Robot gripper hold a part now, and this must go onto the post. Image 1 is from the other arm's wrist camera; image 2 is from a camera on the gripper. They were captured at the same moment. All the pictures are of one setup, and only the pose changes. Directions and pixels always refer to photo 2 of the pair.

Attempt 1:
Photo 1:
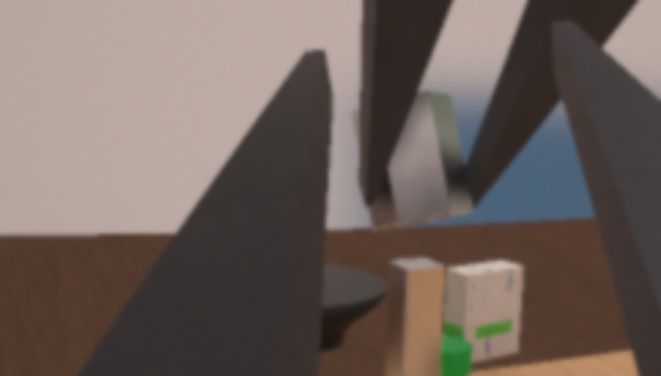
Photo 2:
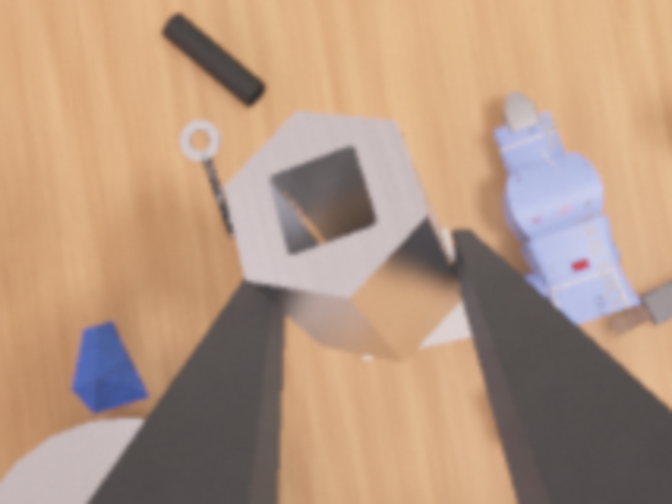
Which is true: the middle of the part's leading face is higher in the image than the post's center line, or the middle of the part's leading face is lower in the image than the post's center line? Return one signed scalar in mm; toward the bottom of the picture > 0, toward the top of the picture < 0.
2.6

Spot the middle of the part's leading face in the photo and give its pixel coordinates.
(380, 284)

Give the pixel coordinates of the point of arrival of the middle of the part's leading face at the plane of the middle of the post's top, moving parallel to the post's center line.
(385, 287)

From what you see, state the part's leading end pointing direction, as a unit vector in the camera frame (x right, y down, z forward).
[0.27, 0.33, 0.90]

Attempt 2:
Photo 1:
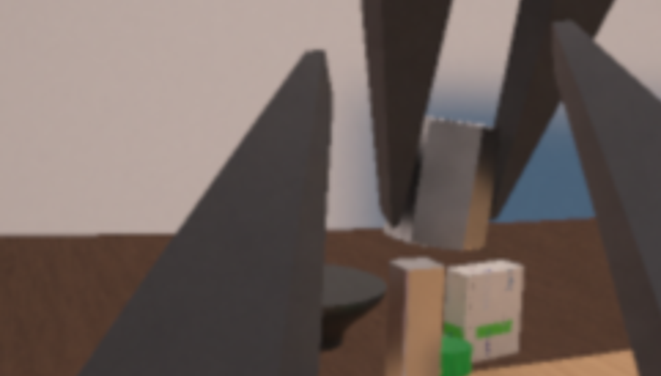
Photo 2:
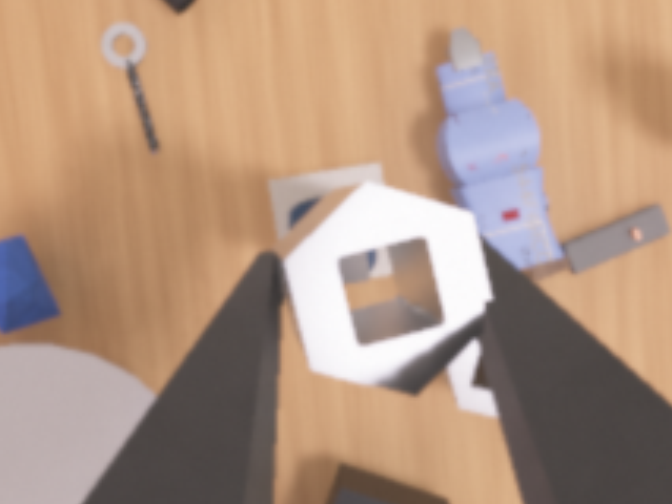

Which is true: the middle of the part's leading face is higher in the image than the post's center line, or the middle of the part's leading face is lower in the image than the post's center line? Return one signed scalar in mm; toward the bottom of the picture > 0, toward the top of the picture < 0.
2.8

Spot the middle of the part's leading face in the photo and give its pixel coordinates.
(354, 271)

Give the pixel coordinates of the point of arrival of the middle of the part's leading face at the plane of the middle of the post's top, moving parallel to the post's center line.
(353, 267)

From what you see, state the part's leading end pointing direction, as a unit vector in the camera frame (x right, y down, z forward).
[-0.12, -0.09, 0.99]

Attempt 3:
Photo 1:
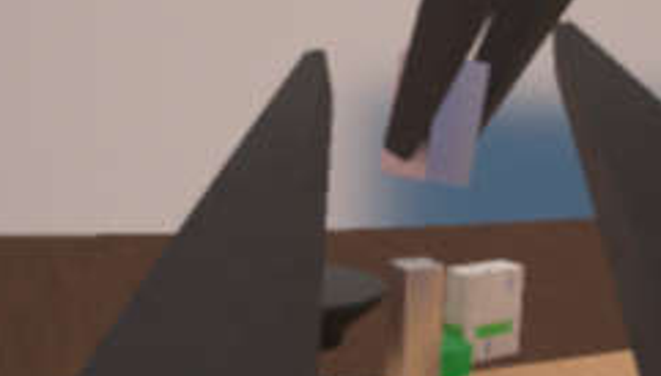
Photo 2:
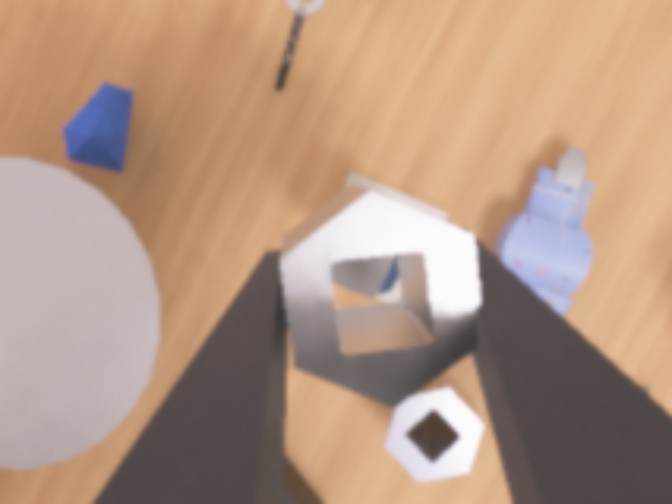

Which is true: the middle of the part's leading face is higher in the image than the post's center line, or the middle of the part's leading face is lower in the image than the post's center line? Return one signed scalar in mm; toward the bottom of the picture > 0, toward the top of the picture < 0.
-0.2

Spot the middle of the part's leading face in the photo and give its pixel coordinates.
(361, 268)

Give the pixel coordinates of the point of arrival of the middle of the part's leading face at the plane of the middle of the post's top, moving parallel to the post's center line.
(368, 259)

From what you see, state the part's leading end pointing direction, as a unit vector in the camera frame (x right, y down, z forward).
[-0.05, -0.14, 0.99]

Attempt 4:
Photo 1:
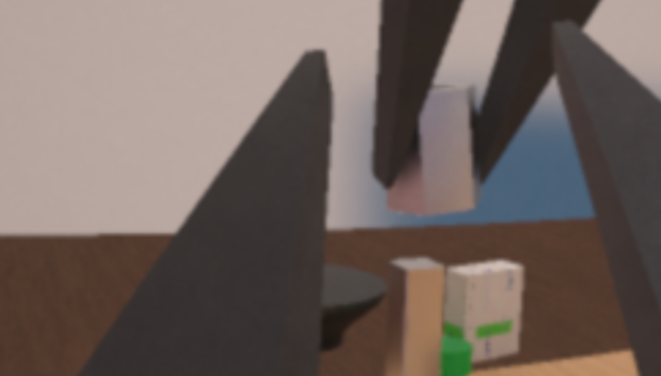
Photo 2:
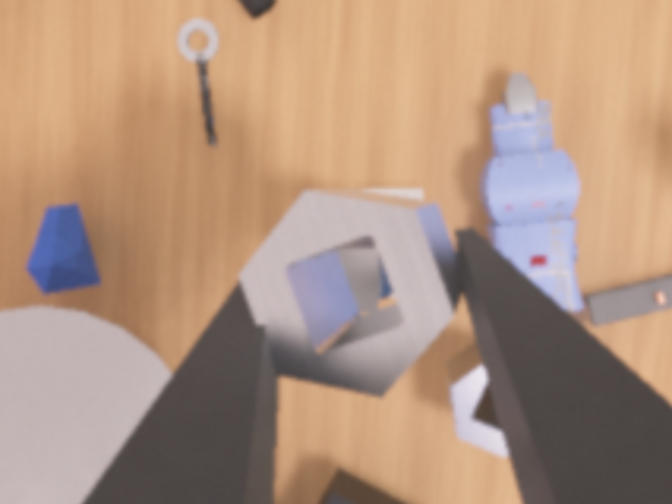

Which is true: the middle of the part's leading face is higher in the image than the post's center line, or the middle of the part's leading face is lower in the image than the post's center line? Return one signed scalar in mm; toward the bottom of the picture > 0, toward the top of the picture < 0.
-4.1

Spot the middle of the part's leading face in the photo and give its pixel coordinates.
(382, 268)

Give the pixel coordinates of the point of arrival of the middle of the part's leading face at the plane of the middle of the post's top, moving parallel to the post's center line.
(383, 260)

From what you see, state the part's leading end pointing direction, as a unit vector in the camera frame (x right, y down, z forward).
[0.20, -0.11, 0.97]

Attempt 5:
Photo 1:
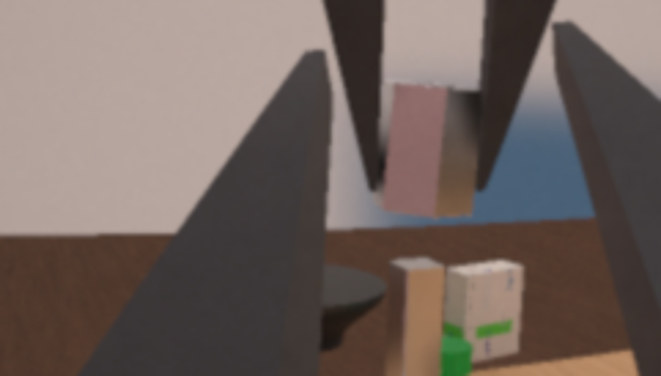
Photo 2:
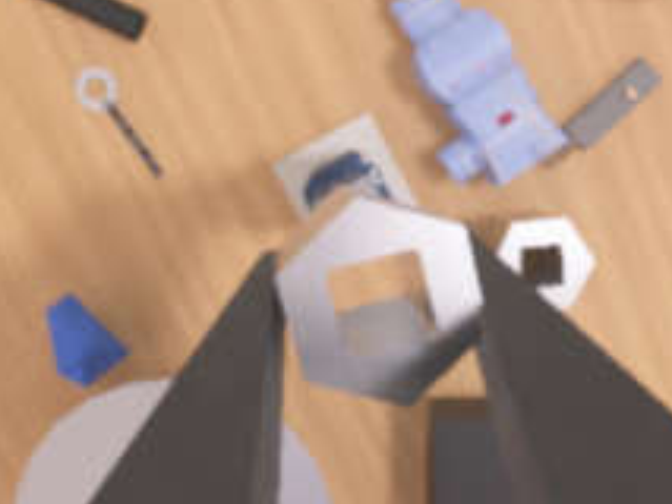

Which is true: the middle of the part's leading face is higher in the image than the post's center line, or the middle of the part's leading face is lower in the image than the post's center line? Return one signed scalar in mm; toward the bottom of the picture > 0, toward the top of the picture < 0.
7.1

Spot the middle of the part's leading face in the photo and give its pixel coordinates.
(360, 268)

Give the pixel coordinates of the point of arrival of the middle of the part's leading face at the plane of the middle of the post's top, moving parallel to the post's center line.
(357, 254)

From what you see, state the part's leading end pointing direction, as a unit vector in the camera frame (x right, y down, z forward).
[-0.06, -0.15, 0.99]

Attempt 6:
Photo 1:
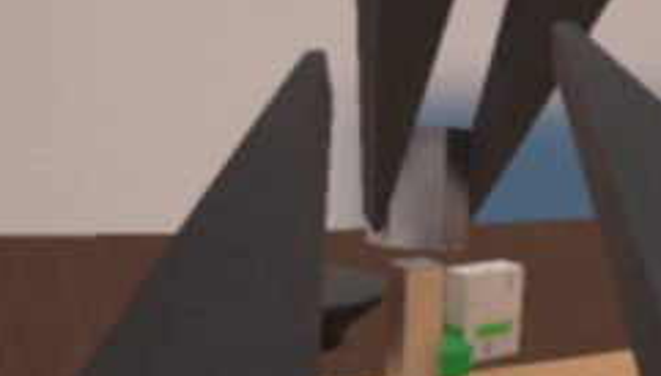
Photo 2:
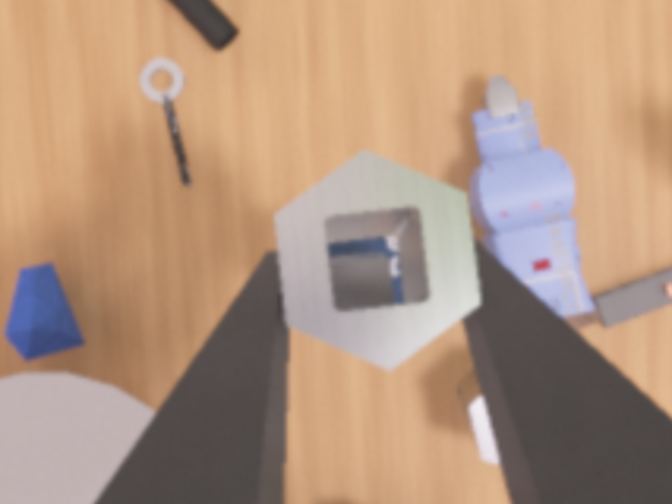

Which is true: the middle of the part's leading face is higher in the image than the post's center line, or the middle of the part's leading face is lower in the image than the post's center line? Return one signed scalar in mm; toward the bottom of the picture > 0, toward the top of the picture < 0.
-3.7

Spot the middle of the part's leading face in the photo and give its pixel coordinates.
(363, 275)

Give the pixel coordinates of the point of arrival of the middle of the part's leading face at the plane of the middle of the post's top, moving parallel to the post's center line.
(363, 274)

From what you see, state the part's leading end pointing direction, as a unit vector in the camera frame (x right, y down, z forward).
[-0.02, 0.06, 1.00]
